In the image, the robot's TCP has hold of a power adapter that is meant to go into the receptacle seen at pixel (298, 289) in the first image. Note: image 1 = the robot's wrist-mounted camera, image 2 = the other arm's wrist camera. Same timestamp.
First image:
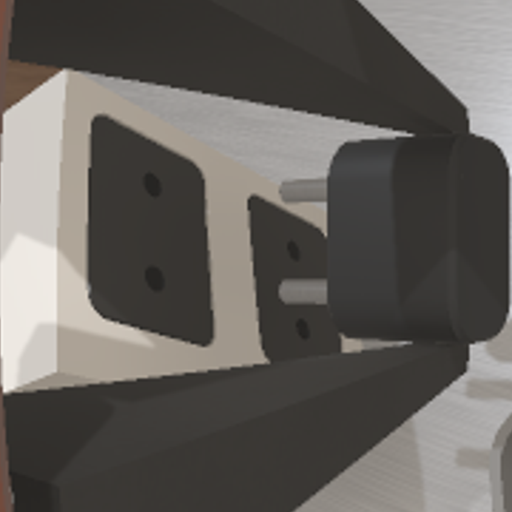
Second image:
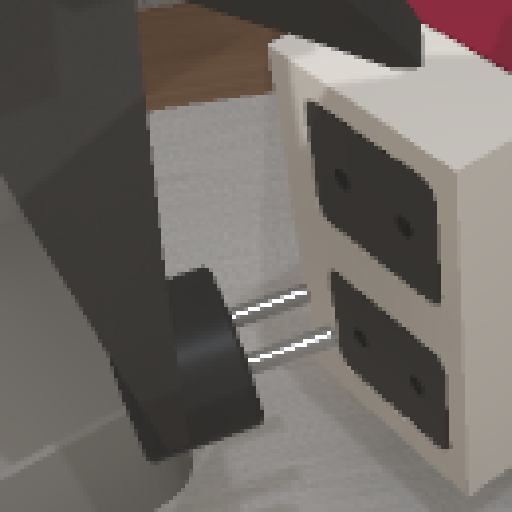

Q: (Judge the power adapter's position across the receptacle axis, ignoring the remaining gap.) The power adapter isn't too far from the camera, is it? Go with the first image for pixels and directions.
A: No, it isn't.
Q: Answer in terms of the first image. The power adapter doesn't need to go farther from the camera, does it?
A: Yes, it does.
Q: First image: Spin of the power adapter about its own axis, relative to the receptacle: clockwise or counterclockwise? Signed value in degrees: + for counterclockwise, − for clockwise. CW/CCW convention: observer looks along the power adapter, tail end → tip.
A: 15.6
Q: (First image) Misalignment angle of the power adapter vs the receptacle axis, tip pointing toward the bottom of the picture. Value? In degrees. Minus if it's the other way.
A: -17.3
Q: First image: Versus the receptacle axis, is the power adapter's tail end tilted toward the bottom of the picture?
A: Yes
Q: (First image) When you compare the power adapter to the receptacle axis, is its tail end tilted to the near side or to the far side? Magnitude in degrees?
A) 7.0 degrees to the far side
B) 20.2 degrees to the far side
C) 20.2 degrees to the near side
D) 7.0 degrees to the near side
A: D
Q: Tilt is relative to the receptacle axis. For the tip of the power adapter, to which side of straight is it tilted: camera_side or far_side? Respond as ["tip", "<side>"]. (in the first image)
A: ["tip", "far_side"]
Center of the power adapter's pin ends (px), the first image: [284, 241]
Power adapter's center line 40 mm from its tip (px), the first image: [476, 238]
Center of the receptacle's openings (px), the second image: [388, 361]
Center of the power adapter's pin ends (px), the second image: [320, 313]
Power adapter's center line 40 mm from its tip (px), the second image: [129, 379]
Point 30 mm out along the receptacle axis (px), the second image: [277, 433]
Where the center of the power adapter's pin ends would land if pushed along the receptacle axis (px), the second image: [376, 278]
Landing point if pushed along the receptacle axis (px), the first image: [227, 265]
